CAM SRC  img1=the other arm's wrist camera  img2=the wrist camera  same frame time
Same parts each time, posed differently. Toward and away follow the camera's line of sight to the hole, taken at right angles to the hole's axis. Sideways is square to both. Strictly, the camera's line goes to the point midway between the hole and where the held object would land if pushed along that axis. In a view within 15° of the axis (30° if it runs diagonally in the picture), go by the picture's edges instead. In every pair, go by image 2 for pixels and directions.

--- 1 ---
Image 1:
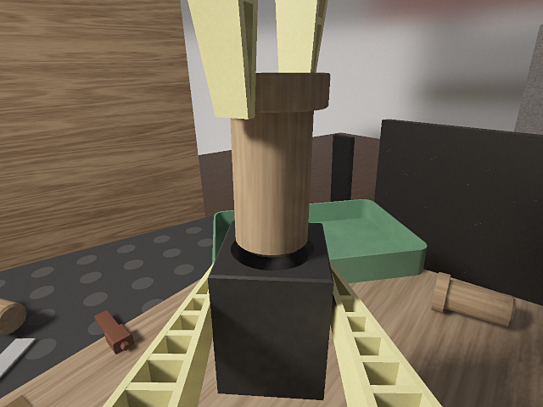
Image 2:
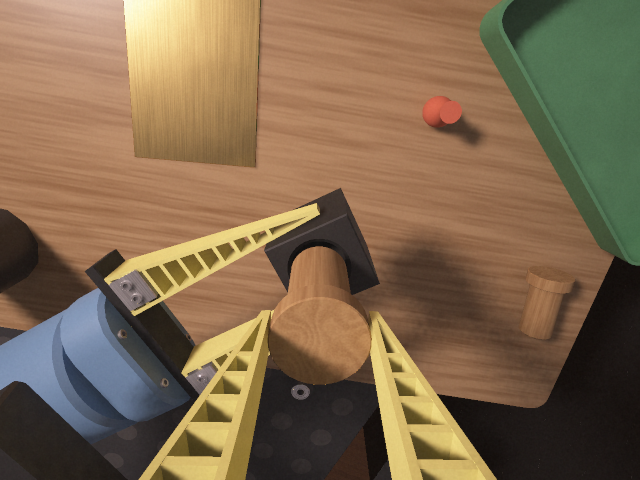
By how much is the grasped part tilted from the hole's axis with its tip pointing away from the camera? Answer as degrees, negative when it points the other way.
0

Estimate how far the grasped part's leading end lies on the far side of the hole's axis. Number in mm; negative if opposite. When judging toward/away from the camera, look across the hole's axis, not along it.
-0.2
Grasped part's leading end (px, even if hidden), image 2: [319, 270]
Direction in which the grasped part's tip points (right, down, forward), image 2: [0.00, -0.36, 0.93]
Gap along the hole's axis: 2.3 mm

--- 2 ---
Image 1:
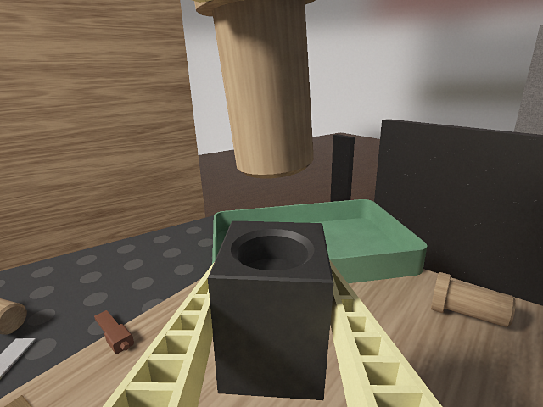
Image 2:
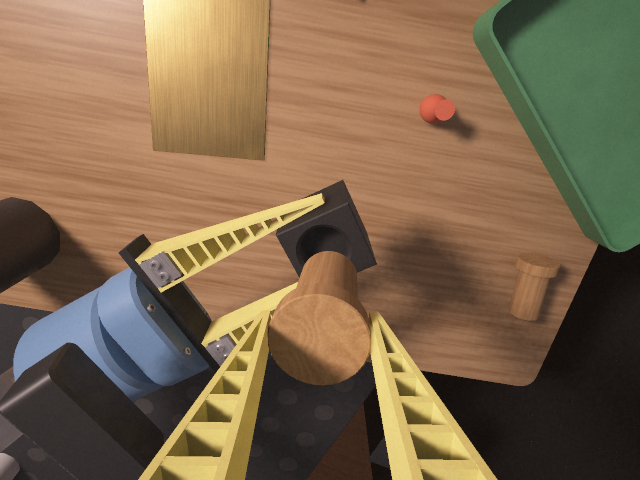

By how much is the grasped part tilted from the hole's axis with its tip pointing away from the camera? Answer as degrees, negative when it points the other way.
5

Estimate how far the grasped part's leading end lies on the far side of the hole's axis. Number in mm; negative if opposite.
-0.1
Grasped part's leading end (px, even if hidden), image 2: [329, 275]
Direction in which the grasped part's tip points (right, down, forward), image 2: [0.10, -0.31, 0.95]
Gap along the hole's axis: 29.2 mm

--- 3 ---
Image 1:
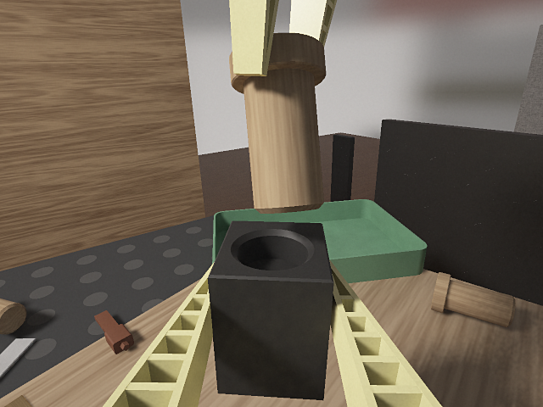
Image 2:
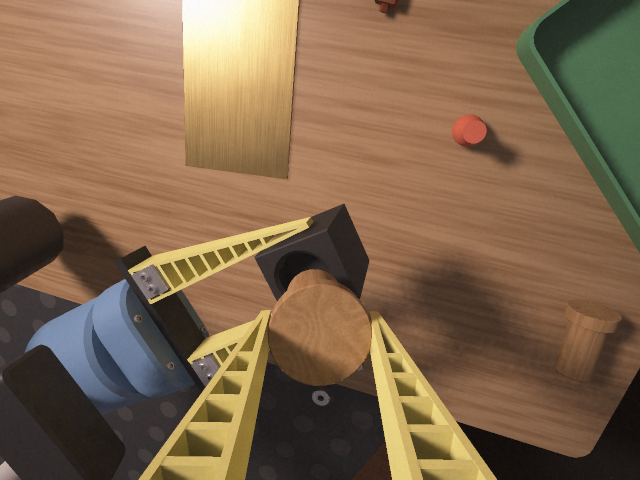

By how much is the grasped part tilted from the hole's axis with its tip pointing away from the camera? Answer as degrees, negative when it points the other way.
19
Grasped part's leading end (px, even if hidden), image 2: [313, 295]
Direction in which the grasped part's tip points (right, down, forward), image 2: [-0.04, -0.10, 0.99]
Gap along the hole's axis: 11.8 mm

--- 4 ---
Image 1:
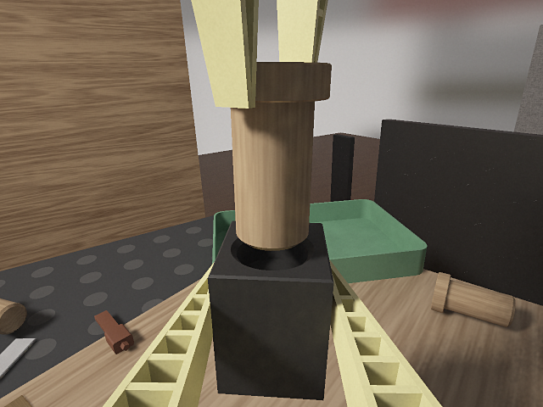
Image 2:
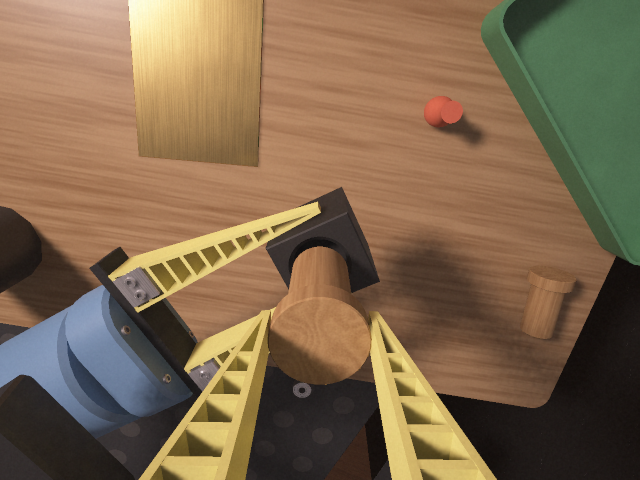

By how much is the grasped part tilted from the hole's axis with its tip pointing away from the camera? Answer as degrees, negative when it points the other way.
0

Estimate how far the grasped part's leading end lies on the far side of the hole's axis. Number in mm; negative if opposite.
0.0
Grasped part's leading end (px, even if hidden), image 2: [320, 270]
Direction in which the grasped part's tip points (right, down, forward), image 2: [0.01, -0.36, 0.93]
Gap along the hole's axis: 4.8 mm

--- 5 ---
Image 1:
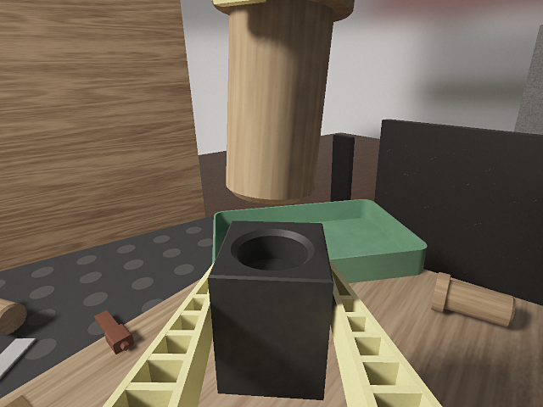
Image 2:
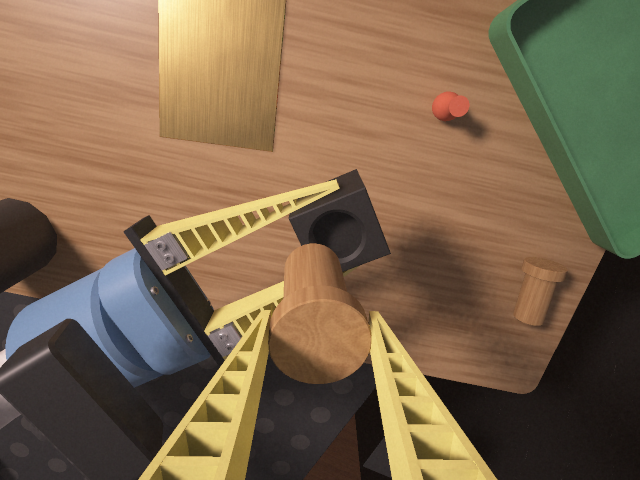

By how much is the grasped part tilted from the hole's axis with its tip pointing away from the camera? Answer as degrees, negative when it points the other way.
-2

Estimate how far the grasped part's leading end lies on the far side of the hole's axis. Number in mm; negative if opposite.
4.8
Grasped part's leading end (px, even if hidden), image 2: [312, 267]
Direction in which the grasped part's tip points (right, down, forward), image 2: [-0.06, -0.39, 0.92]
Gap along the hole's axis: 25.9 mm
